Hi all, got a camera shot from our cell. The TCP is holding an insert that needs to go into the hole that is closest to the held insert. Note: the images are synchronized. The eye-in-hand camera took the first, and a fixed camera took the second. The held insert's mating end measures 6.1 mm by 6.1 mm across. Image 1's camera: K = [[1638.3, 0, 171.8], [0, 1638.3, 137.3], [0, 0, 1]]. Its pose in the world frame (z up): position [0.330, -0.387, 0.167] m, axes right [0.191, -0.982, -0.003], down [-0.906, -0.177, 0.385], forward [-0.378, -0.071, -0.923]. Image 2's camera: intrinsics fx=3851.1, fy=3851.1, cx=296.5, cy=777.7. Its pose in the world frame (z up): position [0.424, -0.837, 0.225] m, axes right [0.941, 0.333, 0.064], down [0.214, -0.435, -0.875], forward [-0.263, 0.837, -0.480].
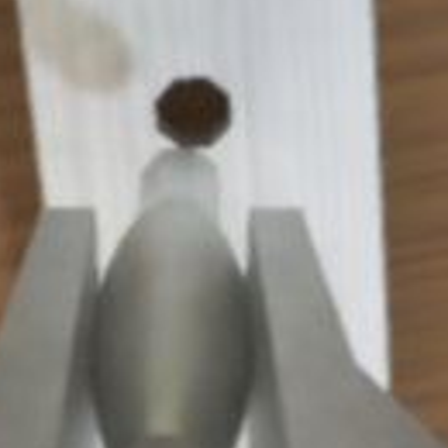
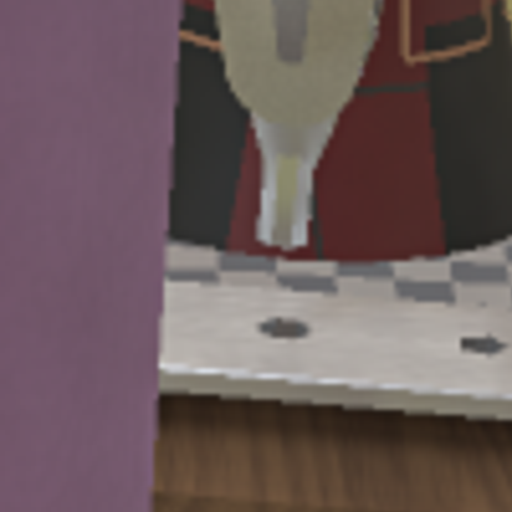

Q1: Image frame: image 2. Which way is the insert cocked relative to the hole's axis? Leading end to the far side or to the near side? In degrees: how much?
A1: 1 degree to the near side
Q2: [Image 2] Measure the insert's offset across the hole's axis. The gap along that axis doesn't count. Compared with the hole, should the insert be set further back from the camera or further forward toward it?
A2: Further forward
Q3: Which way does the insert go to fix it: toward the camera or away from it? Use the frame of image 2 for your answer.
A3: Toward the camera, 1.2 mm.
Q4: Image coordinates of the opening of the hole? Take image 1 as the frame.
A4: (193, 112)
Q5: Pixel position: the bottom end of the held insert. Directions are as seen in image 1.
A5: (181, 182)
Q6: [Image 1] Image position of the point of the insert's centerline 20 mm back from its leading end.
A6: (175, 296)
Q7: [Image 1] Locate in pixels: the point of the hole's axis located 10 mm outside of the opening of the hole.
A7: (194, 159)
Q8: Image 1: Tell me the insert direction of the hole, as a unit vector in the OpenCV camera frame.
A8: [0.00, -0.39, 0.92]
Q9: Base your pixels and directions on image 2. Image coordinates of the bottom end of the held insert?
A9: (282, 239)
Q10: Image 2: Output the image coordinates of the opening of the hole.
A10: (284, 328)
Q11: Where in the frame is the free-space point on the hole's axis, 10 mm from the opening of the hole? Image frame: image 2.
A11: (289, 255)
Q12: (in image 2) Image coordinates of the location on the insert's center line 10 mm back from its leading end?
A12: (289, 164)
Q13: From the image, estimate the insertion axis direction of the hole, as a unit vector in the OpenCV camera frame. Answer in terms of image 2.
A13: [-0.06, 0.87, 0.48]
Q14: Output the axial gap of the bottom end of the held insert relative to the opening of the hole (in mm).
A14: 11.7
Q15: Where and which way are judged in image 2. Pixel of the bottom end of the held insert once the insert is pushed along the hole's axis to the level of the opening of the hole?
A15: (276, 324)
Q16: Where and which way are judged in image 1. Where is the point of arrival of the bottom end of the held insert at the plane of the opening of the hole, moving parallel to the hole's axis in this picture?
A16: (180, 126)
